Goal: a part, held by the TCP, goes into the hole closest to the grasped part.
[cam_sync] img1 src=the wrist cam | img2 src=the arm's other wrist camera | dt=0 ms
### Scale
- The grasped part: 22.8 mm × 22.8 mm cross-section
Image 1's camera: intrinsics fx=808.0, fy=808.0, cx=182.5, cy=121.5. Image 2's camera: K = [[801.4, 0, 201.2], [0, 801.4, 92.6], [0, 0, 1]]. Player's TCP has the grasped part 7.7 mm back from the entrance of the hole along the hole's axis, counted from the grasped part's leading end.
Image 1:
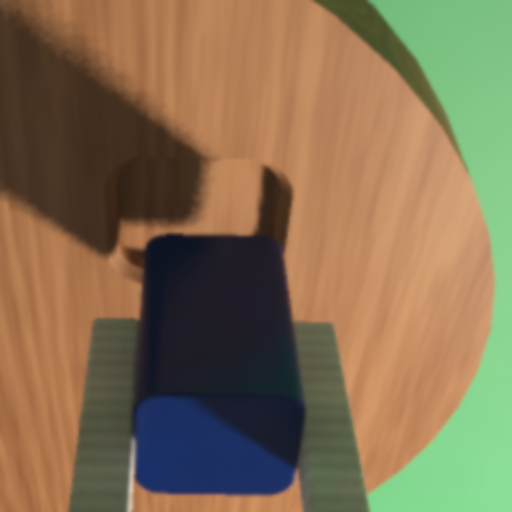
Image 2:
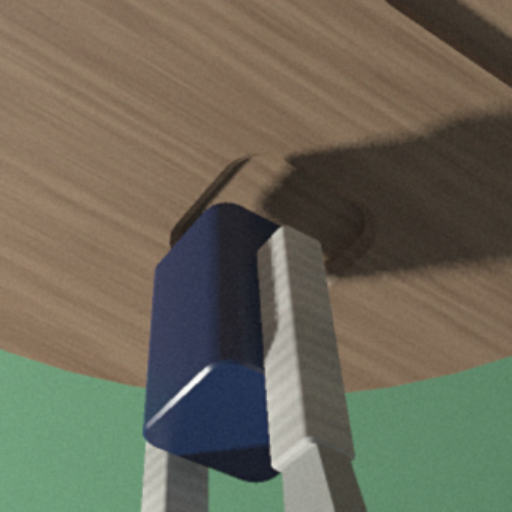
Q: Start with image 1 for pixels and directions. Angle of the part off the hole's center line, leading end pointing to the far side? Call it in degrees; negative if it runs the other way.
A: +4
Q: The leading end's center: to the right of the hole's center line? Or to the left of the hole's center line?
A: right
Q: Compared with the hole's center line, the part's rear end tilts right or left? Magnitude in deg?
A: 1 degree right
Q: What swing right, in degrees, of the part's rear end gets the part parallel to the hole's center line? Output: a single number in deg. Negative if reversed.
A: -1
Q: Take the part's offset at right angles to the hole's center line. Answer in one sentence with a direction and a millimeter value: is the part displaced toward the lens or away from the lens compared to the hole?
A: It is displaced 5.6 mm away from the lens.
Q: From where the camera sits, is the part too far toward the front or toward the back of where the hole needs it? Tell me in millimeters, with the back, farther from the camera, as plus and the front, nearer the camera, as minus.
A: +5.6 mm
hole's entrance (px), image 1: [197, 226]
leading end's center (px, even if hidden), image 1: [211, 283]
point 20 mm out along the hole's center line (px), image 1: [195, 321]
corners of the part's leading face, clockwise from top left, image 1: [146, 233], [282, 235], [271, 329], [146, 326]
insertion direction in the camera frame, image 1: [0.02, -0.62, 0.78]
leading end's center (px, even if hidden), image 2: [237, 262]
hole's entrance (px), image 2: [271, 237]
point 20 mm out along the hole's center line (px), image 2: [273, 322]
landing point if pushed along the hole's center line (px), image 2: [238, 233]
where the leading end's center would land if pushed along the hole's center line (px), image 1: [211, 249]
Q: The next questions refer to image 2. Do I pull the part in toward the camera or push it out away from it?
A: Push it out away from the camera, 1.0 mm.
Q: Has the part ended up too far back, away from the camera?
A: No
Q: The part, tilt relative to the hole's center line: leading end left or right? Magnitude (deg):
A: 3 degrees left
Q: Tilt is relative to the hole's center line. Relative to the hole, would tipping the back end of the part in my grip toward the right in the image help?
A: No
